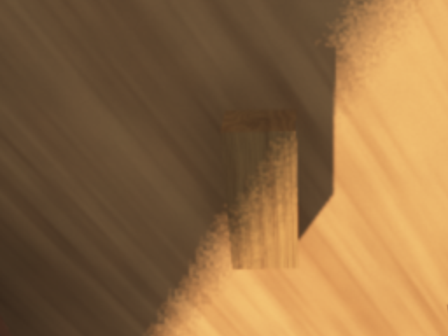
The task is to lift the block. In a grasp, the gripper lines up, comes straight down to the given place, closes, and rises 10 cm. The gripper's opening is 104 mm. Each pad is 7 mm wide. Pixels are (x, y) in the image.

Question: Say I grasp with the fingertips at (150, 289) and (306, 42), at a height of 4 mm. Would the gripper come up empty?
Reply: Yes
